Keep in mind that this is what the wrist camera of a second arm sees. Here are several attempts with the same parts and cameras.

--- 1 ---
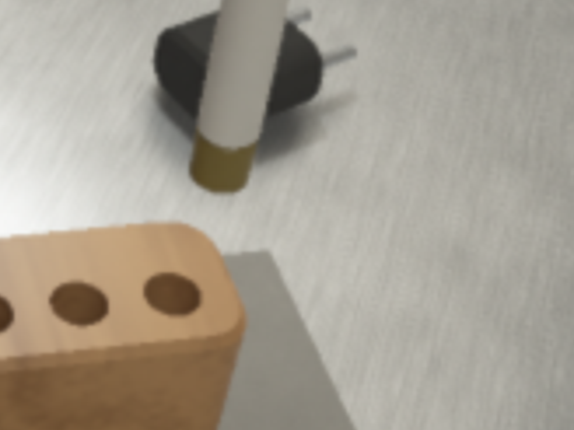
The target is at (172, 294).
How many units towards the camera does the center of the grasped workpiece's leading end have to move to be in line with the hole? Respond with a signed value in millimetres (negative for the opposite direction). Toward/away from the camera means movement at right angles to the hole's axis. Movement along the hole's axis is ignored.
2.4

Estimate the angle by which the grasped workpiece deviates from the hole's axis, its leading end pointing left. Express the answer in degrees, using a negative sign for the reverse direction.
-1
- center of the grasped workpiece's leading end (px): (217, 177)

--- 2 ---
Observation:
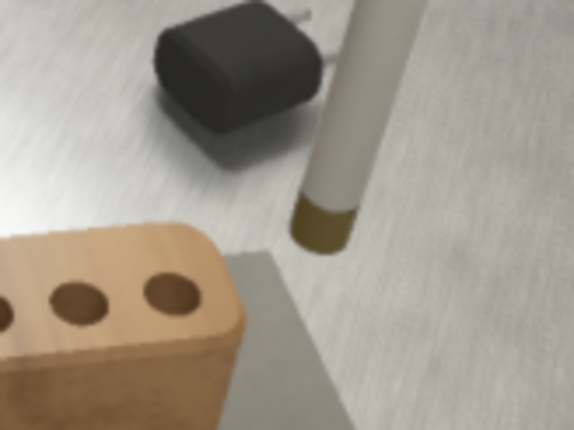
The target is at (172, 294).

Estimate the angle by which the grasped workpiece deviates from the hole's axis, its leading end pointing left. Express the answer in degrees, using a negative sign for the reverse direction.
0
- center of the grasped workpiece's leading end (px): (317, 237)

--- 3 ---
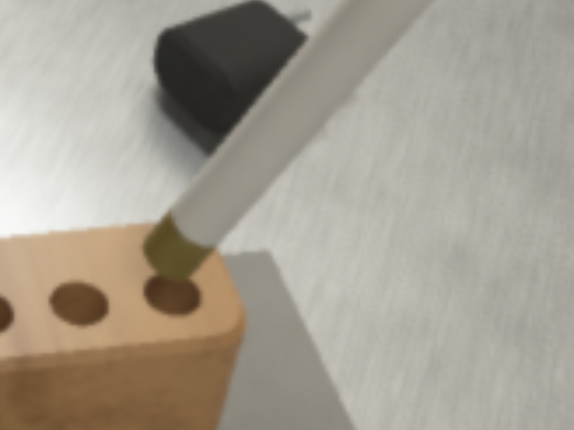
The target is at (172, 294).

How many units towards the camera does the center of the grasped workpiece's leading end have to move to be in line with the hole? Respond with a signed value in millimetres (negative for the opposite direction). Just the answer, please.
-4.8

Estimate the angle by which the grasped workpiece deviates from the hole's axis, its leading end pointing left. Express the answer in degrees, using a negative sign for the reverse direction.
20
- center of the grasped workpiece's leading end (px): (166, 259)

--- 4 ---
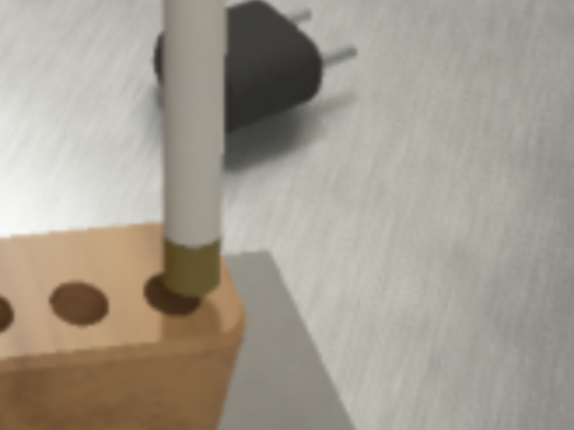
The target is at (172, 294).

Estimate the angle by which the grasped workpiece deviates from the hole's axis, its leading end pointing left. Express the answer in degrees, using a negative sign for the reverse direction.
-11
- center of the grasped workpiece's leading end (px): (191, 284)

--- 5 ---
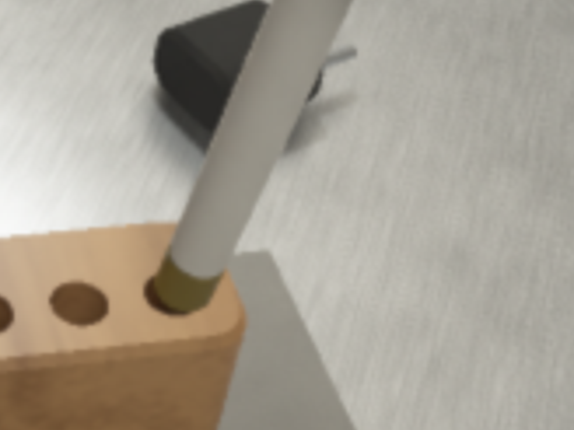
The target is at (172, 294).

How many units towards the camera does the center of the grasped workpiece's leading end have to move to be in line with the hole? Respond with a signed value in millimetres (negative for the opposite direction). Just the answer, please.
-7.5

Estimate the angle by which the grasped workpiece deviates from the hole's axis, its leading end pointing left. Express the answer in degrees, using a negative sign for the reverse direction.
6
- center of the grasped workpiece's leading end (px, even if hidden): (182, 290)

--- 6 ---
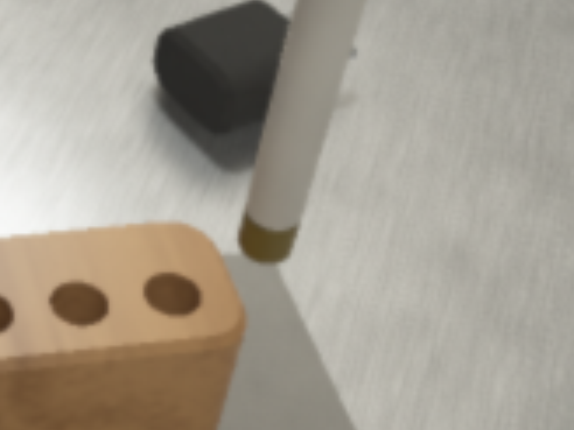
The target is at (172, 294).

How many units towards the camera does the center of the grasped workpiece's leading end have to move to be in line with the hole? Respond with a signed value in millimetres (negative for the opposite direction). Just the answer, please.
15.4

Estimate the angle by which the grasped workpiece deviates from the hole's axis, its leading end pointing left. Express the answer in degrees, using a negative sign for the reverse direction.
-1
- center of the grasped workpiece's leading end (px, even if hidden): (264, 245)

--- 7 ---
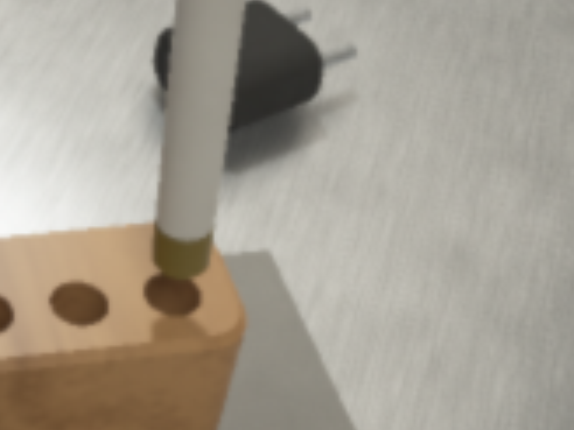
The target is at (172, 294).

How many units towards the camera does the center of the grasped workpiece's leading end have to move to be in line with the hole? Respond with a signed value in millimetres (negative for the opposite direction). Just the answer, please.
0.0

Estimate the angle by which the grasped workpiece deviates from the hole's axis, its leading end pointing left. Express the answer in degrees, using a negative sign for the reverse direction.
-4
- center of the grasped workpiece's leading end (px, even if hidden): (180, 260)
